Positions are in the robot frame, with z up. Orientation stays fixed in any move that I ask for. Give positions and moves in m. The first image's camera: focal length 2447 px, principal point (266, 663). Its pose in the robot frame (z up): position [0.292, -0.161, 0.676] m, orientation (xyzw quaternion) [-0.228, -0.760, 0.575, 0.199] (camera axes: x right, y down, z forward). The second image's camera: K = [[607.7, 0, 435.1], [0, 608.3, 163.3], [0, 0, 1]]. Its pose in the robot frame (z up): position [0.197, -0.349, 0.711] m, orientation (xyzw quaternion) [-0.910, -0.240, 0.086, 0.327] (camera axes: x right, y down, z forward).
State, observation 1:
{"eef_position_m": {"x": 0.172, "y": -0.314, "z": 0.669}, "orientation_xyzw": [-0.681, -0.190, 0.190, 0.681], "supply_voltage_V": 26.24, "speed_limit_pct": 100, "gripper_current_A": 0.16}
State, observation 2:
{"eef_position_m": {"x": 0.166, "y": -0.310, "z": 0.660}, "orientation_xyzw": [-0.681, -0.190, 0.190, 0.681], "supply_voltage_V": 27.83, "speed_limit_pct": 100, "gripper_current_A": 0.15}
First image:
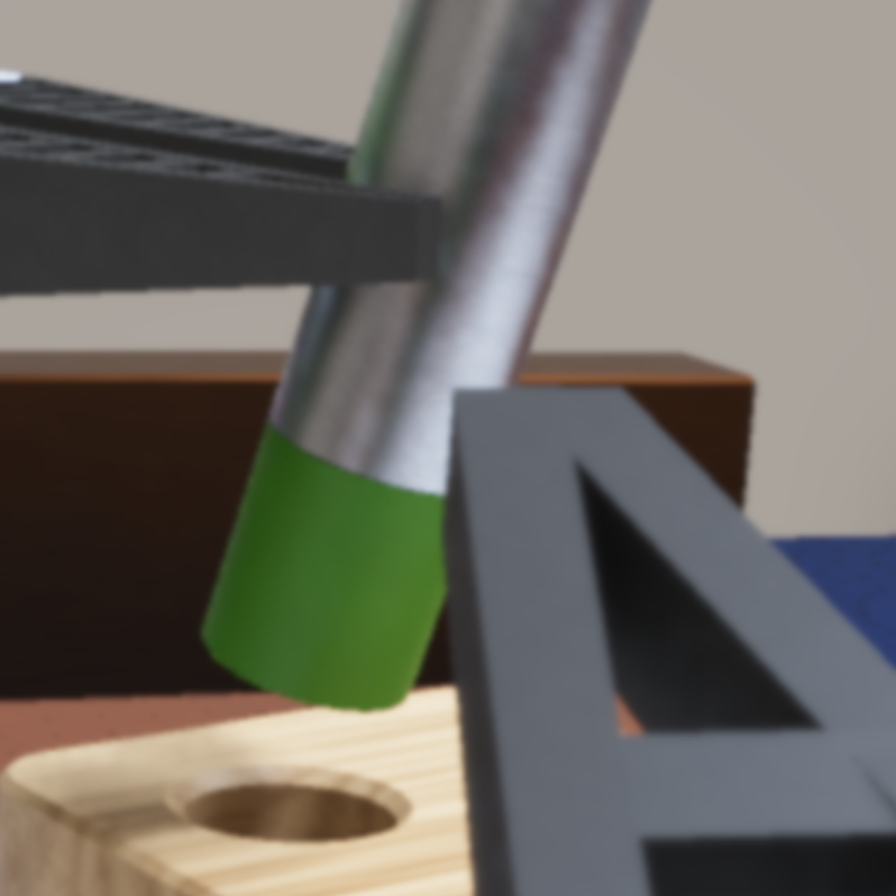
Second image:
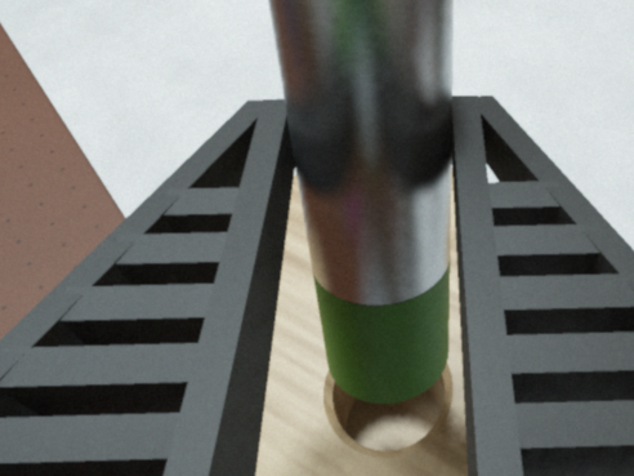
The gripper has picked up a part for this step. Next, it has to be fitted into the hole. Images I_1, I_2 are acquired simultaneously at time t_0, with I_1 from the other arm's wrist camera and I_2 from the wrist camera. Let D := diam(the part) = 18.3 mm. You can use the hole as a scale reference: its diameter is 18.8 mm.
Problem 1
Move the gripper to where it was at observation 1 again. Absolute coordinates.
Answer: {"x": 0.172, "y": -0.314, "z": 0.669}
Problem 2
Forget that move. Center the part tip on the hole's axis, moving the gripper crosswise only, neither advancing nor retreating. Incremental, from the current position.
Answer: {"x": 0.000, "y": -0.001, "z": 0.000}
